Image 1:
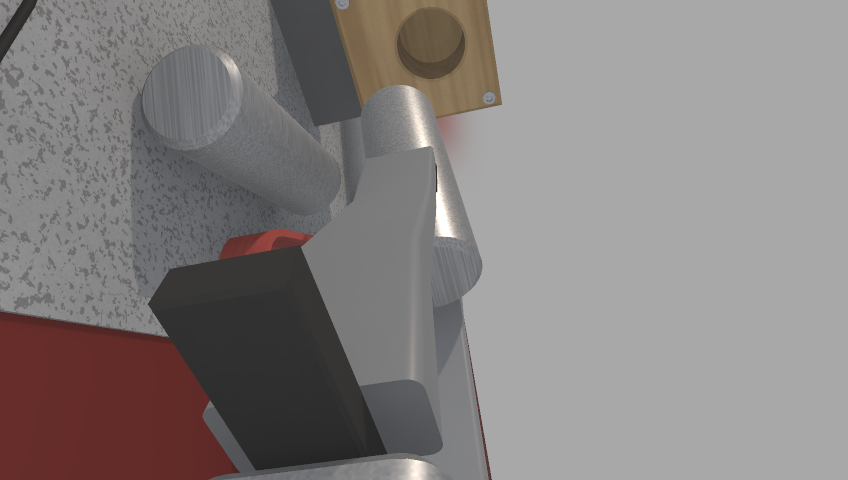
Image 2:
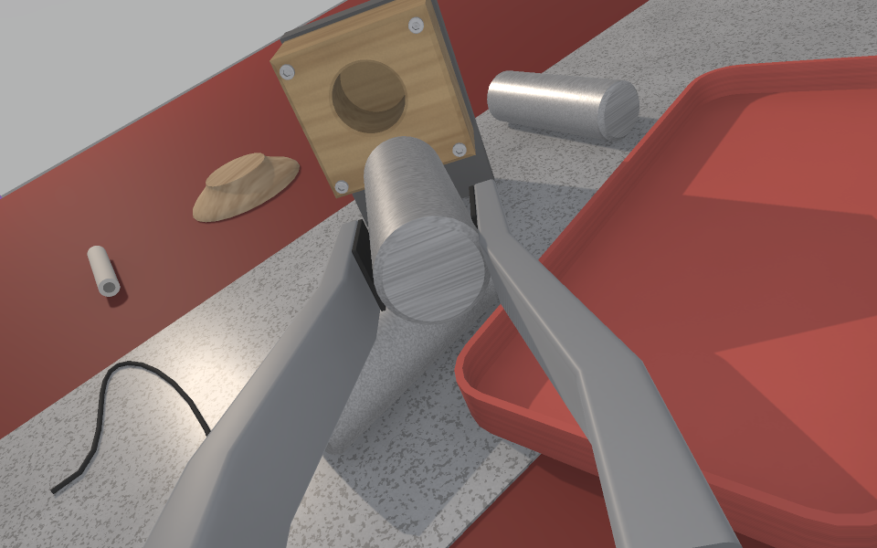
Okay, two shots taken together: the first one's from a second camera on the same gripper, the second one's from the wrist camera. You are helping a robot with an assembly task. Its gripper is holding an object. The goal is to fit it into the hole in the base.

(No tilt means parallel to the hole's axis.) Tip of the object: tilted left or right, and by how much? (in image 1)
Left by 10°

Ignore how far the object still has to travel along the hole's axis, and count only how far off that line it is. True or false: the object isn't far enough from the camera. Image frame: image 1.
False

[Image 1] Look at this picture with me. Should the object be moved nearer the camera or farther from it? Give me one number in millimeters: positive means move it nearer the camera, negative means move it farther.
+15.2 mm

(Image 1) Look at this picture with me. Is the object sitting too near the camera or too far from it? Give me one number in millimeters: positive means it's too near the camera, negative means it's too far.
-15.2 mm

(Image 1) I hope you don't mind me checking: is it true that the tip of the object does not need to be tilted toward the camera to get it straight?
Yes

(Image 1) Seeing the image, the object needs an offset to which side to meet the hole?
The right

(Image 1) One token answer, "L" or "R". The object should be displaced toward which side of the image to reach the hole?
R
